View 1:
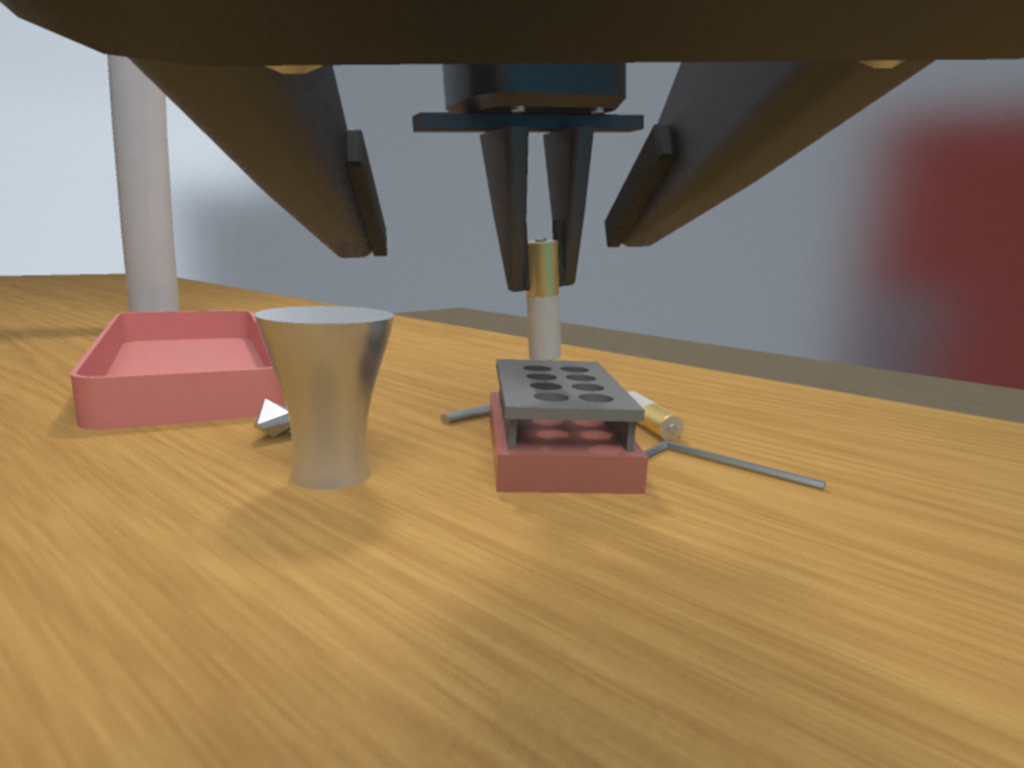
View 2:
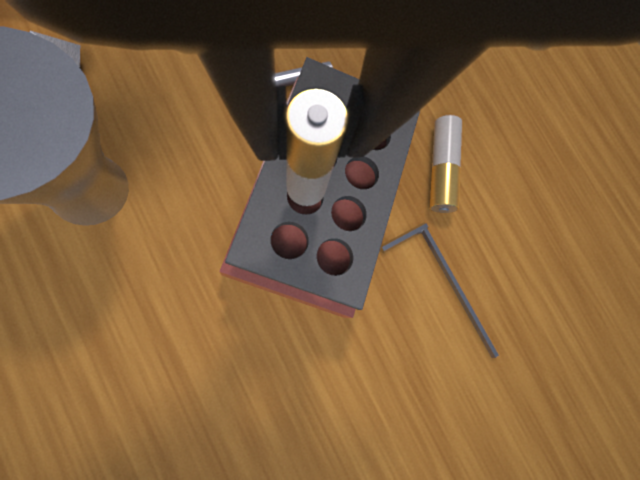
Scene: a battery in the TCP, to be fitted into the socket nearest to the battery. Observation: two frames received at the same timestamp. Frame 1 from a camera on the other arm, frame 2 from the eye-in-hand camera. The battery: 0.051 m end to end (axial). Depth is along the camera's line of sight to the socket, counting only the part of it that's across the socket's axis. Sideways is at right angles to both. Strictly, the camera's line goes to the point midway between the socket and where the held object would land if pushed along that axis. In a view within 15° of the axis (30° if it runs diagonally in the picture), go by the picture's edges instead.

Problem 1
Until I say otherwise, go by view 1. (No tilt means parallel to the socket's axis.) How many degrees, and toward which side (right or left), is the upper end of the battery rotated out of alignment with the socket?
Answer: 5.1° to the left

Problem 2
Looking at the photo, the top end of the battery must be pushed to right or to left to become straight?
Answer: right

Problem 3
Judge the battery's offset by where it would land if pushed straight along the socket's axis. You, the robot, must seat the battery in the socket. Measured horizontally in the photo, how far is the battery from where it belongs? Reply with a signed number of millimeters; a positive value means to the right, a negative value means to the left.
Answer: -1 mm

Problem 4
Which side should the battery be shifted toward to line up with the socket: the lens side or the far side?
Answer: the far side

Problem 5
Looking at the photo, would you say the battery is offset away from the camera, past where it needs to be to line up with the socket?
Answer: No

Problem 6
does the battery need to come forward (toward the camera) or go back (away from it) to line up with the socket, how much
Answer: back, 1 mm

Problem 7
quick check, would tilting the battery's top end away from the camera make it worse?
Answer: no

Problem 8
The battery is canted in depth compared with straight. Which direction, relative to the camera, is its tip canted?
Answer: Away from the camera

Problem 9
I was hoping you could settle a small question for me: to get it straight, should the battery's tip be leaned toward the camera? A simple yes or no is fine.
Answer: Yes
